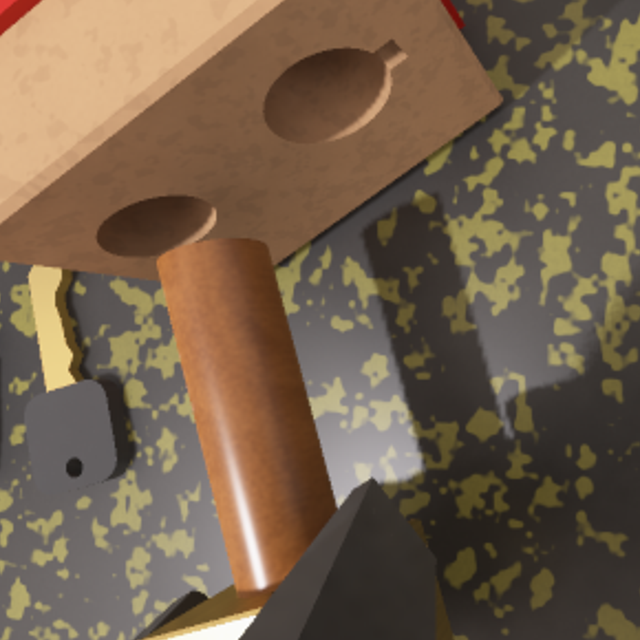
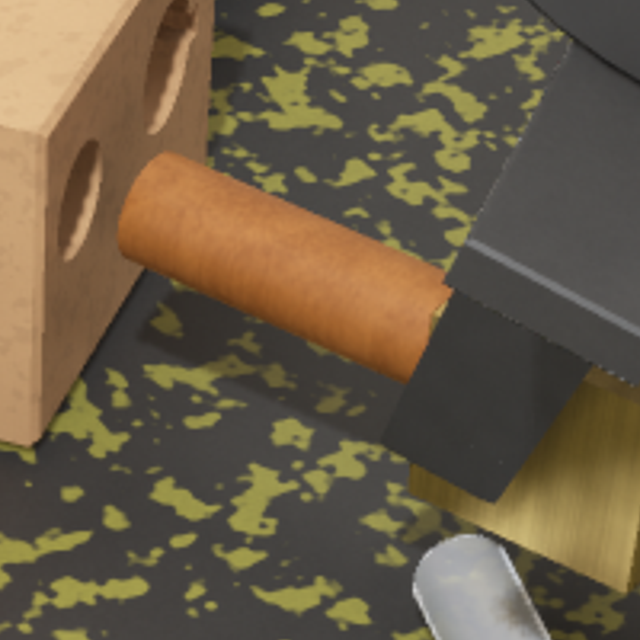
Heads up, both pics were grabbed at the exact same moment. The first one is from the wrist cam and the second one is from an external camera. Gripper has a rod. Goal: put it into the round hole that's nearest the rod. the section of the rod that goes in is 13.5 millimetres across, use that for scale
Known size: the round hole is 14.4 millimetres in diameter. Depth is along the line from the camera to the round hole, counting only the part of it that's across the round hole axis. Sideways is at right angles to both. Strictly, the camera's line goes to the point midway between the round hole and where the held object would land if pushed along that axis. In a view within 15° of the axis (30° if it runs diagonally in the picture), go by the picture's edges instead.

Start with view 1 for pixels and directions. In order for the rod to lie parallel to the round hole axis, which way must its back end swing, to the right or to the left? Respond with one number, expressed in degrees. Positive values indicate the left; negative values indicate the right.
-11
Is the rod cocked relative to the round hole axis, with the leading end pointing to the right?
yes
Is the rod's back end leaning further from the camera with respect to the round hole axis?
yes
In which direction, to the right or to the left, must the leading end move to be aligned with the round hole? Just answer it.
left
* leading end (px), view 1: (215, 256)
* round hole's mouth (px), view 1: (160, 227)
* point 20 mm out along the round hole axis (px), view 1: (222, 350)
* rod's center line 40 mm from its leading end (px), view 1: (288, 542)
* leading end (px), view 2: (150, 206)
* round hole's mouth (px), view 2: (79, 199)
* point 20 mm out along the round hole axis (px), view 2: (243, 238)
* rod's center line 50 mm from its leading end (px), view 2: (522, 370)
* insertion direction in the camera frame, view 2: [-0.93, -0.25, 0.26]
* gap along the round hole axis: 7.2 mm
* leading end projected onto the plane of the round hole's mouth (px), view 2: (92, 192)
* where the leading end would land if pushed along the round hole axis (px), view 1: (193, 213)
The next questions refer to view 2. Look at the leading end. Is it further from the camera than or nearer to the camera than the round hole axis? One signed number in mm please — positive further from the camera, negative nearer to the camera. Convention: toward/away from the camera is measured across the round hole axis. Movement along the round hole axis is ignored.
4.4
